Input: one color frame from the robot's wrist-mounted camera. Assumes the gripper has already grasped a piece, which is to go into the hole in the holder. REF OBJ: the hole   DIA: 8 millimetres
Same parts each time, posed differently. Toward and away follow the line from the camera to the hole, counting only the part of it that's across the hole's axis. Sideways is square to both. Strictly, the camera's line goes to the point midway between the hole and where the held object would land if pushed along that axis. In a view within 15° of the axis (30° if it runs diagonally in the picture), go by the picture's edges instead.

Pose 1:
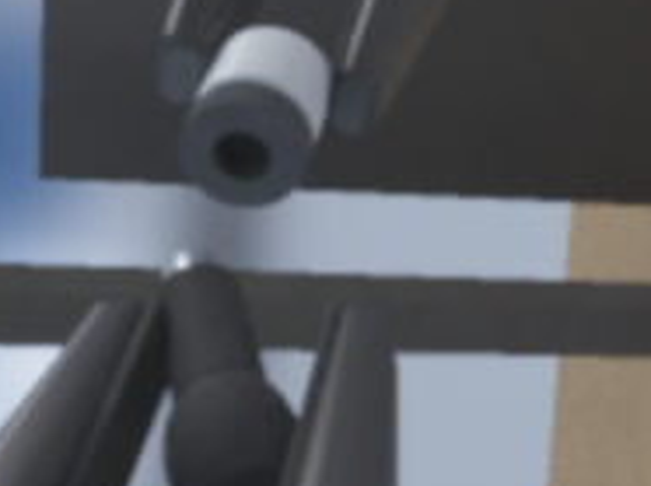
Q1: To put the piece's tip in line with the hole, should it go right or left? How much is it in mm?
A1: right, 0.2 mm
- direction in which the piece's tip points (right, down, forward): [-0.39, -0.51, 0.77]

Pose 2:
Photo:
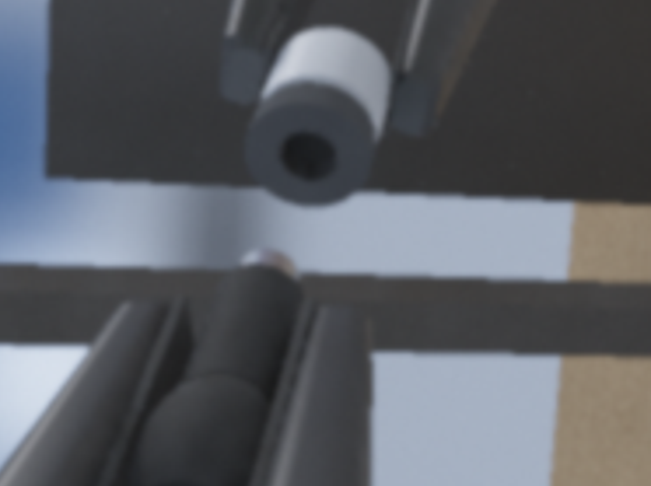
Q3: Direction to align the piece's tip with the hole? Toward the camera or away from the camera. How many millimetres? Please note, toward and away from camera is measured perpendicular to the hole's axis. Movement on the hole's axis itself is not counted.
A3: 0.0 mm
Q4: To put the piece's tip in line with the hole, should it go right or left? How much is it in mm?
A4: 0.0 mm
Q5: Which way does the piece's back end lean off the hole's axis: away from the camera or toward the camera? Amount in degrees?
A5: 0 degrees
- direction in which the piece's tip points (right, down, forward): [-0.03, -0.53, 0.85]

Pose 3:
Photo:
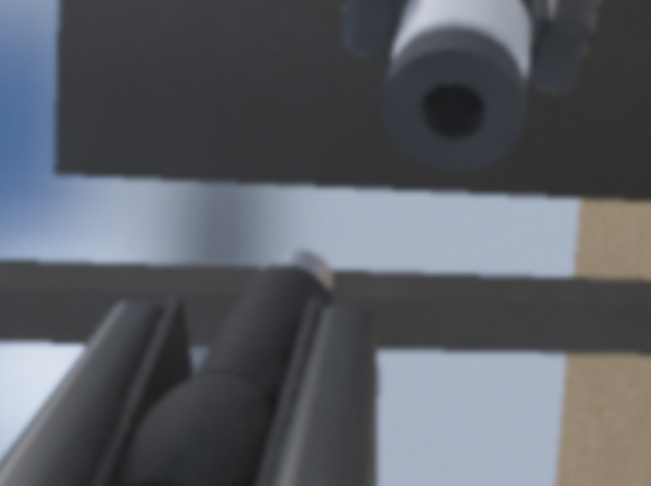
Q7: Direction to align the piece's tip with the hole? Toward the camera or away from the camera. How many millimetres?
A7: toward, 20.4 mm
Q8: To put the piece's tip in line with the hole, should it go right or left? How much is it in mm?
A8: right, 12.9 mm
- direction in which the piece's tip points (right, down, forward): [0.13, -0.52, 0.84]

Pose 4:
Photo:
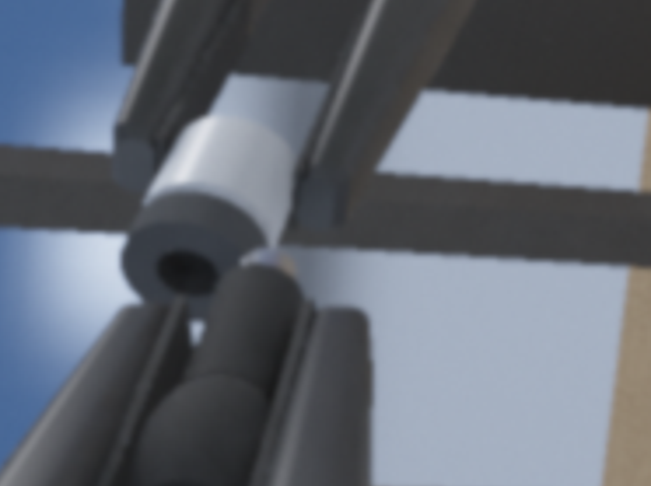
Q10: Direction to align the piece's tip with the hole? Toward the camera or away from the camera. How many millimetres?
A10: away, 9.0 mm
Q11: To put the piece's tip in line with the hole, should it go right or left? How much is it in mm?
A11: left, 9.0 mm
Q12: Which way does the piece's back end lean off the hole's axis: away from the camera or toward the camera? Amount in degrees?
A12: toward, 6 degrees
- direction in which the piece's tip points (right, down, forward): [-0.03, -0.53, 0.85]

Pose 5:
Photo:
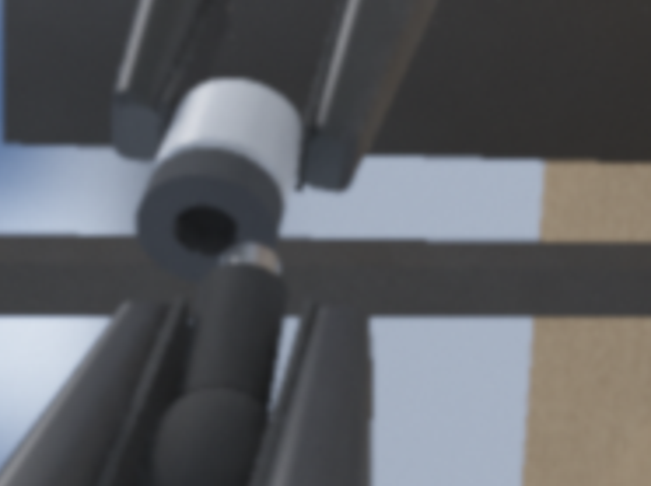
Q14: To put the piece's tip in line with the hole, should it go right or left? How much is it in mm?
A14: left, 6.2 mm
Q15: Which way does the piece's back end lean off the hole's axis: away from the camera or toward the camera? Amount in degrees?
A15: away, 3 degrees
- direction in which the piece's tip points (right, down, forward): [-0.09, -0.61, 0.78]

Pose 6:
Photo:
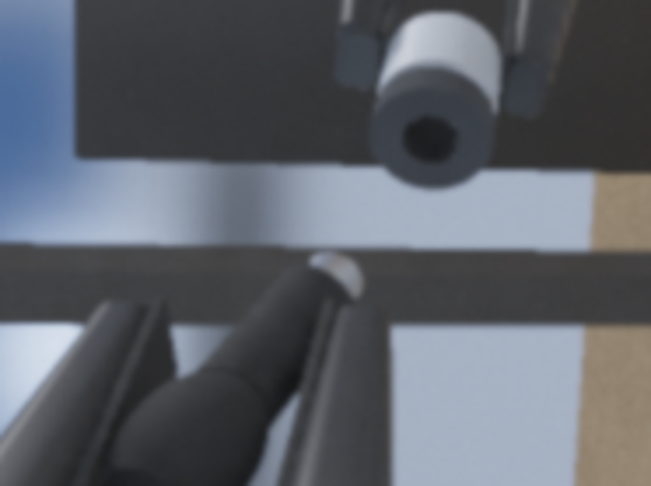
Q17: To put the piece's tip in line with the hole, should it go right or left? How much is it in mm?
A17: right, 8.2 mm
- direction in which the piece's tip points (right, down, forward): [0.30, -0.49, 0.82]

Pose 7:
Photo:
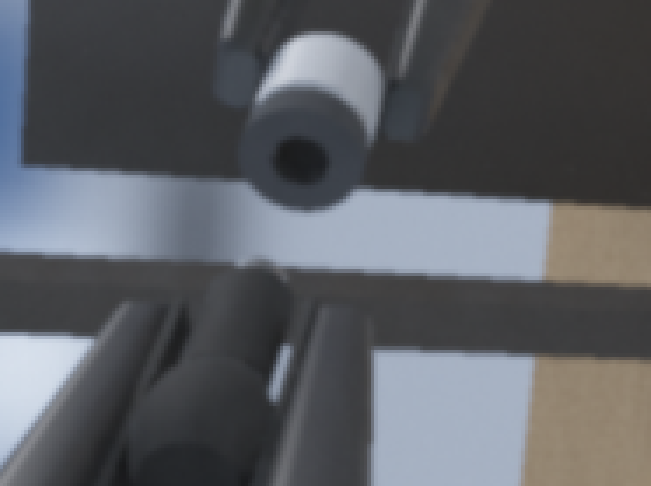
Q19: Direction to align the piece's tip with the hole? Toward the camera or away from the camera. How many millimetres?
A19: 0.0 mm
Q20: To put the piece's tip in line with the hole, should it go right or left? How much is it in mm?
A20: right, 0.2 mm
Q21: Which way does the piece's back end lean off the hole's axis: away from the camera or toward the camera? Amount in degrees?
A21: toward, 9 degrees
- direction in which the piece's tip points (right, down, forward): [-0.08, -0.40, 0.91]

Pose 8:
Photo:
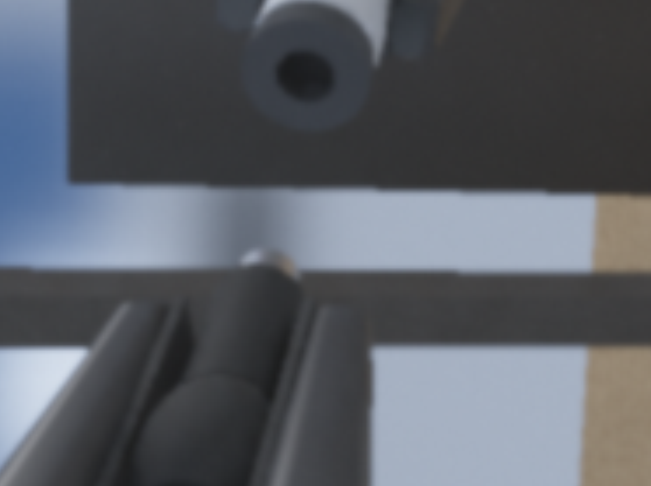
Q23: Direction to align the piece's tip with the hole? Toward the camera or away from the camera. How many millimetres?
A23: toward, 10.1 mm
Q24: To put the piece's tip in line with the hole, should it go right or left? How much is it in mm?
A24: left, 3.9 mm
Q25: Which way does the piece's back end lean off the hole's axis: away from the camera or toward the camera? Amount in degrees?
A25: 0 degrees
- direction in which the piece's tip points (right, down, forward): [-0.03, -0.53, 0.85]
